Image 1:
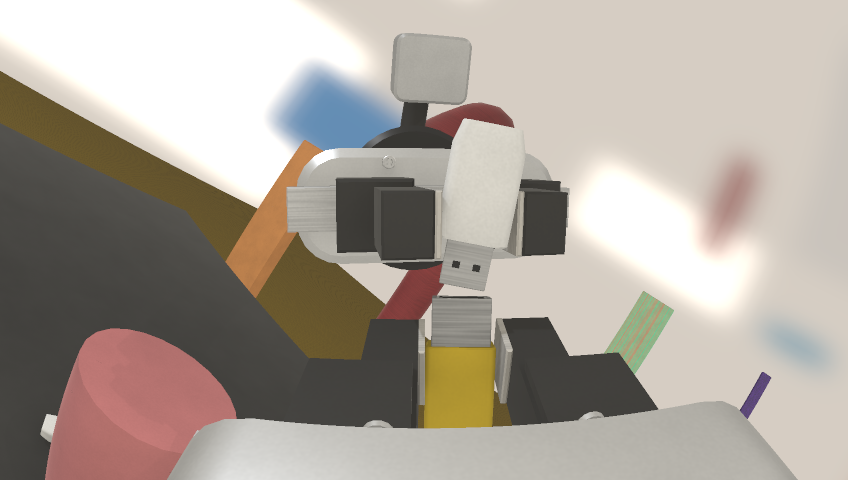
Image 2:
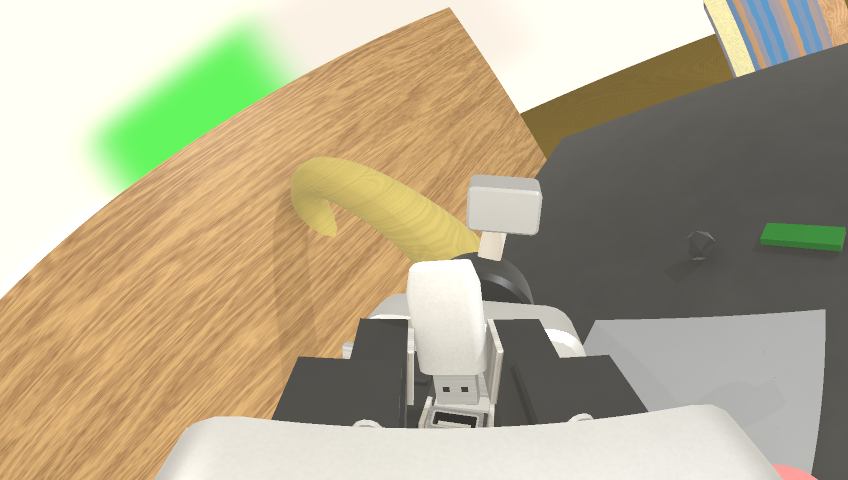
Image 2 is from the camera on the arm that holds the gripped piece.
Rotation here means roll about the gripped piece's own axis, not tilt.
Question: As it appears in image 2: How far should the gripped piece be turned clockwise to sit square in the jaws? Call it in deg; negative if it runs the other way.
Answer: -15.2
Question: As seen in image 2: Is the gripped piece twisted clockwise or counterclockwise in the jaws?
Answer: clockwise
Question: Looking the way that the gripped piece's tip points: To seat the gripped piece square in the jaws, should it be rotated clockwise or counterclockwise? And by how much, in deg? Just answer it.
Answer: counterclockwise, 15.2°
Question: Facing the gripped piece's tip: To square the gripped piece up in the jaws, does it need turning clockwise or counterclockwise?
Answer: clockwise
